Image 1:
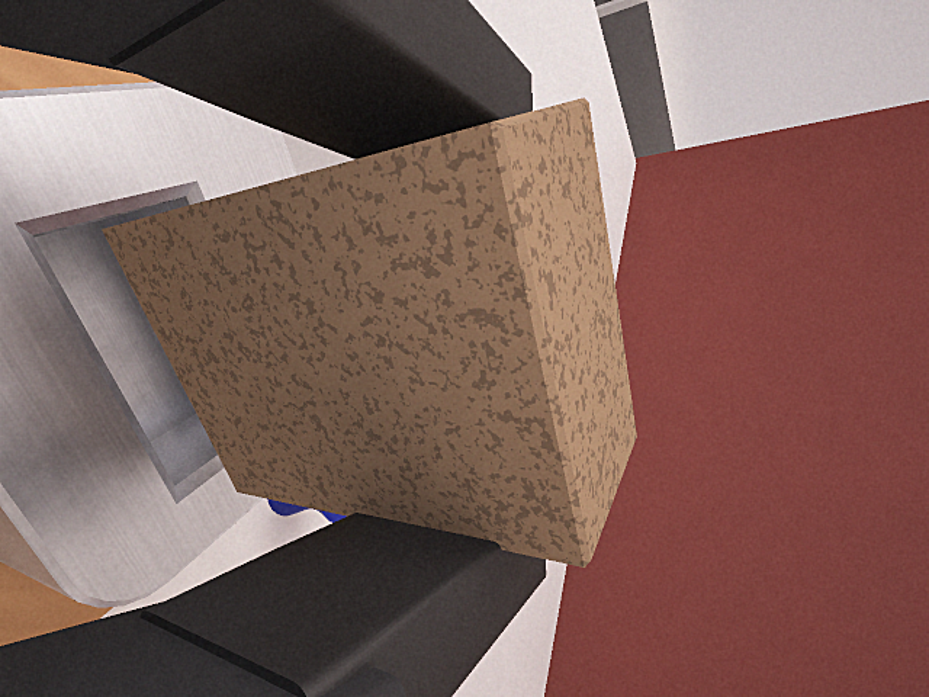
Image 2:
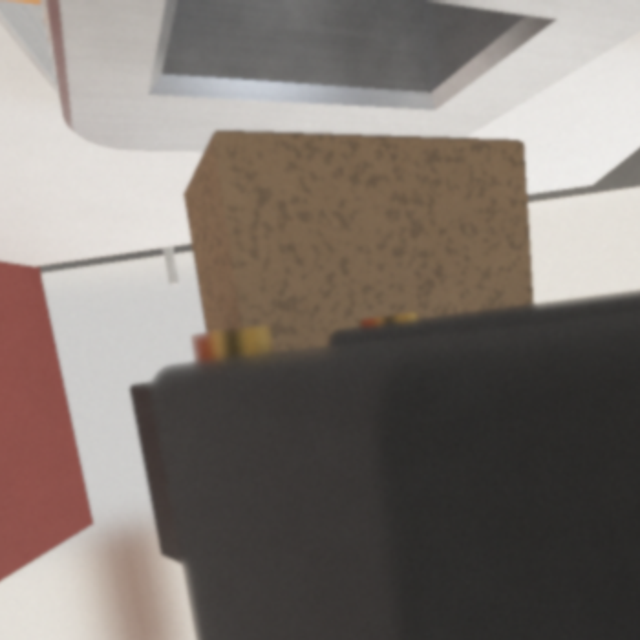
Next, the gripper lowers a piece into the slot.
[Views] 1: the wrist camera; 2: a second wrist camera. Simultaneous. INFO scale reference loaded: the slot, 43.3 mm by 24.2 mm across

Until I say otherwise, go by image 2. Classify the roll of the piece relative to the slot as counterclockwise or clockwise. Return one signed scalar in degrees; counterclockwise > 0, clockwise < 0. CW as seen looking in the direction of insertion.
0
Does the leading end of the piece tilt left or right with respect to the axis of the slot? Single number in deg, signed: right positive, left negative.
0
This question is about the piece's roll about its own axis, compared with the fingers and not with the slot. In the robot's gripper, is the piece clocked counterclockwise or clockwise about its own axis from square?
counterclockwise
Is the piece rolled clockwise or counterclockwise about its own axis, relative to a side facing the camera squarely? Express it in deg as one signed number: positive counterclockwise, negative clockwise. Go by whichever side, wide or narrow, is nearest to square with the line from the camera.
-26
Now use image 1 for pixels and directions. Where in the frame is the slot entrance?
[187, 339]
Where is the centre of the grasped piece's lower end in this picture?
[237, 340]
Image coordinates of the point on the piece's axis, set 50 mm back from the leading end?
[530, 330]
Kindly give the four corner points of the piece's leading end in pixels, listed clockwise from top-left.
[106, 233], [239, 196], [327, 412], [236, 486]
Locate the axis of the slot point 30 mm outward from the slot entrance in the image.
[311, 334]
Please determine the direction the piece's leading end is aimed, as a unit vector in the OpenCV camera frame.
[-0.85, 0.01, 0.53]
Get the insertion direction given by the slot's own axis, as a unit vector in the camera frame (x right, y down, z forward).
[-0.85, 0.01, 0.52]
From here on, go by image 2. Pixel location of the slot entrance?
[342, 59]
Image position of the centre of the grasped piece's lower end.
[348, 163]
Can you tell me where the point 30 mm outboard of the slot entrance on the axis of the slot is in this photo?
[367, 291]
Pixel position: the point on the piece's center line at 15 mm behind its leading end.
[361, 277]
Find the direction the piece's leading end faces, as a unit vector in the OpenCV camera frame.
[-0.12, -0.98, -0.18]
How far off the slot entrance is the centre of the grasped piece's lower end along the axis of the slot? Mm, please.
13 mm
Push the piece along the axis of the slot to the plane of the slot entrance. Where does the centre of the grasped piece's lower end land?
[337, 59]
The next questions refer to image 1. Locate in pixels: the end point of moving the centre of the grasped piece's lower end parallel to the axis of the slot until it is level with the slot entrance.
[190, 341]
